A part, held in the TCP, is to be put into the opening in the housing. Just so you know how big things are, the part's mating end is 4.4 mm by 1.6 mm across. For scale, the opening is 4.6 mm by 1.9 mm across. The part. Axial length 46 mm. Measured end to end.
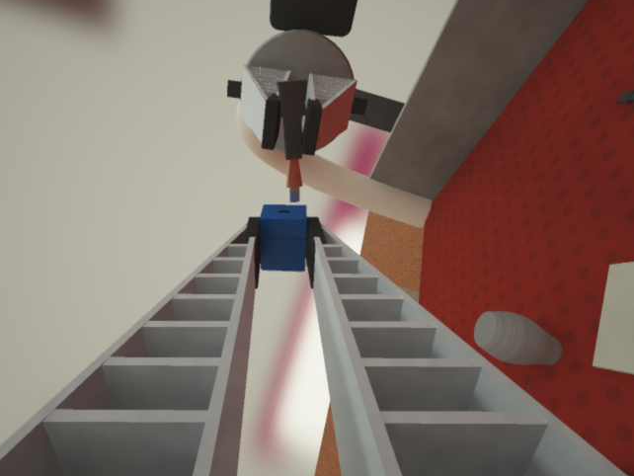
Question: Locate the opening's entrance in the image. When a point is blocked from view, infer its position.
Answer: (284, 211)

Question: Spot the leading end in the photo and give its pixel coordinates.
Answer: (294, 201)

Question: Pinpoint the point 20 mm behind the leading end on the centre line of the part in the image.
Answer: (293, 153)

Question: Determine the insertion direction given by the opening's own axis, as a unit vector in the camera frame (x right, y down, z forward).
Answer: [0.01, 0.89, 0.46]

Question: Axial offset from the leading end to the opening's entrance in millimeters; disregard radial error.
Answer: 1 mm

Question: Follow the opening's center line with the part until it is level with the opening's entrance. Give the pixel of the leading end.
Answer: (294, 204)

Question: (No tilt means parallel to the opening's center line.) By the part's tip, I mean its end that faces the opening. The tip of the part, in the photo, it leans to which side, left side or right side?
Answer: right

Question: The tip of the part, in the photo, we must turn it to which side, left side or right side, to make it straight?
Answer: left

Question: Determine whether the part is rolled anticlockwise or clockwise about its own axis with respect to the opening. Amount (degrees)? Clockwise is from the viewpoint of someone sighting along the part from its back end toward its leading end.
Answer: Unclear from this view: somewhere between 1° anticlockwise and 46° anticlockwise. I'd look again from closer, or from another side.

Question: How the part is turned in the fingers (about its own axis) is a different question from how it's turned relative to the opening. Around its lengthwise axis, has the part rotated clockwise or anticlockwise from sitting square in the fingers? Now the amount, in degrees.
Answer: Unclear from this view: somewhere between 8° clockwise and 37° anticlockwise. I'd look again from closer, or from another side.

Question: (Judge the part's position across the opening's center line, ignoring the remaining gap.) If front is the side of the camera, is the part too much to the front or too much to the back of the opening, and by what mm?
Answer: Too much to the back, 8 mm.

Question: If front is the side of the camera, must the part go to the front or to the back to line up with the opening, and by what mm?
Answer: To the front, 8 mm.

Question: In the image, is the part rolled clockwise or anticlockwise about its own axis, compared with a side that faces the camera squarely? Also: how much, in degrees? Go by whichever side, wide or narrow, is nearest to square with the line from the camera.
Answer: Hard to tell from this view: probably between 8° clockwise and 37° anticlockwise. A closer look or another angle would help.
